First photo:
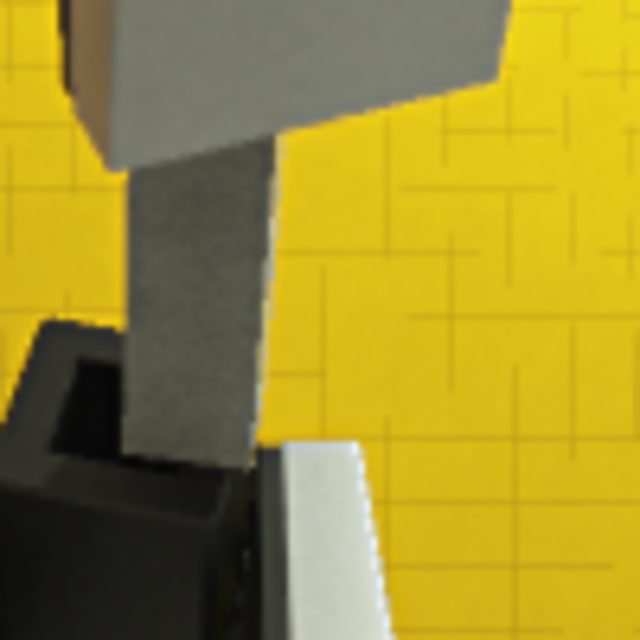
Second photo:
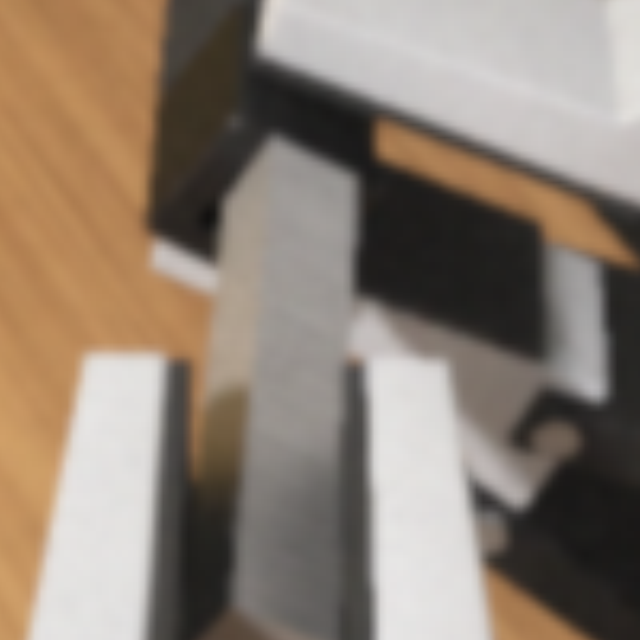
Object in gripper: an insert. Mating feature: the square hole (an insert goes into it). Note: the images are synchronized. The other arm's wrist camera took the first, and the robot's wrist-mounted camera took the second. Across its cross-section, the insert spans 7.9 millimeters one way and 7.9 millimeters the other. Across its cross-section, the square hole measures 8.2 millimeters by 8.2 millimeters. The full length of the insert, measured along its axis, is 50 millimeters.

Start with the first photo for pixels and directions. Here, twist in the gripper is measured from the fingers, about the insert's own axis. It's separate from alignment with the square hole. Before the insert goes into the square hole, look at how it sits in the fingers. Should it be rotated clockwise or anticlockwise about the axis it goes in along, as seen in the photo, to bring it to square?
It should be rotated anticlockwise.

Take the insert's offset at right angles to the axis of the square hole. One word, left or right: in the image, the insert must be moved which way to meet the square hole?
left

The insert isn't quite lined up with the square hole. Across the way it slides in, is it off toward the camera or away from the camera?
toward

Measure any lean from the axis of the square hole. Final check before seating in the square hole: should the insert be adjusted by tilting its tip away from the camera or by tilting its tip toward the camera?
It should be adjusted by tilting its tip 3° away from the camera.

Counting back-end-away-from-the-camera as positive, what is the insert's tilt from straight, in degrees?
3 degrees
